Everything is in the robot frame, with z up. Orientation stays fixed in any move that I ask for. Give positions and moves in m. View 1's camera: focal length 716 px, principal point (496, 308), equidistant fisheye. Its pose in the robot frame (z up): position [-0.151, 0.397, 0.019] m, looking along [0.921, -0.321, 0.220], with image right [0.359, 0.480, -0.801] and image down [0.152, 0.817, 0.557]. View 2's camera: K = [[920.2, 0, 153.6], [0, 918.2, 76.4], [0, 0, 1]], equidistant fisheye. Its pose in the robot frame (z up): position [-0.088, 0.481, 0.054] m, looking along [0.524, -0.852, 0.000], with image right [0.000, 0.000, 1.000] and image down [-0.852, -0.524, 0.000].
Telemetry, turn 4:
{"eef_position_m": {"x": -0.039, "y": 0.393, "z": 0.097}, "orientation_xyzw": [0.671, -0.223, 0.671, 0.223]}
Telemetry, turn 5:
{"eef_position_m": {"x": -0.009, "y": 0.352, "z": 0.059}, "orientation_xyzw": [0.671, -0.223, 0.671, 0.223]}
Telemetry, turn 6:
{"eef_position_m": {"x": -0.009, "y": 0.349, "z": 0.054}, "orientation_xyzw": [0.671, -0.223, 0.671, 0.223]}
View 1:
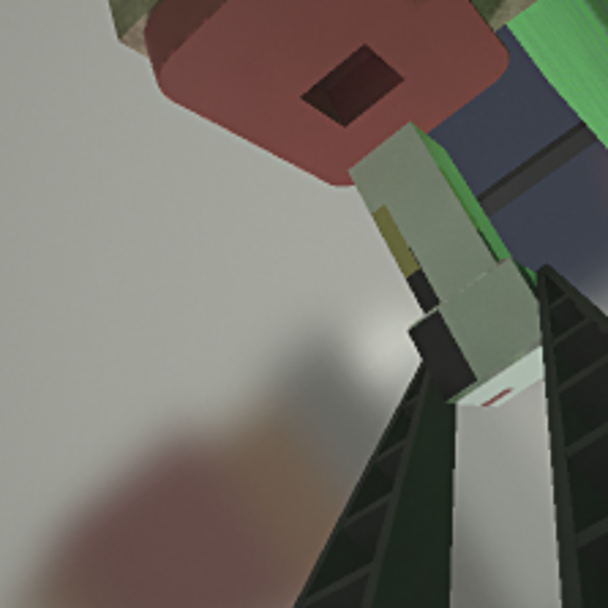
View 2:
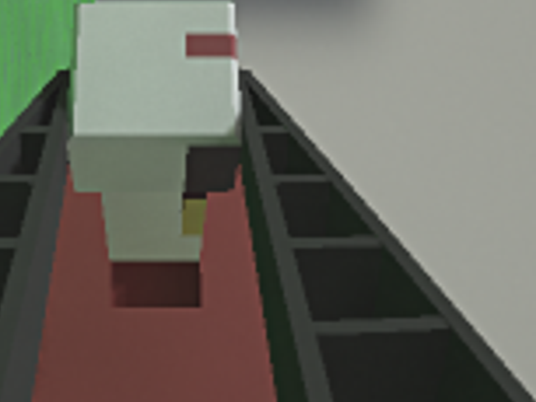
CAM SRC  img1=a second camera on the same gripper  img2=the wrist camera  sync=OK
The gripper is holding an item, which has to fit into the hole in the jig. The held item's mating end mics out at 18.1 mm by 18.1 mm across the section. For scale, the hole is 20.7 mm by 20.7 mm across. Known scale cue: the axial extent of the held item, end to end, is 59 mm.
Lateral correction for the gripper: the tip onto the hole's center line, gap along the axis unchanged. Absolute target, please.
{"x": -0.010, "y": 0.349, "z": 0.054}

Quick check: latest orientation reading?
[0.671, -0.223, 0.671, 0.223]

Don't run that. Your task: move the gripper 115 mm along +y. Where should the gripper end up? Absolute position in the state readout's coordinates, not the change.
{"x": -0.009, "y": 0.464, "z": 0.054}
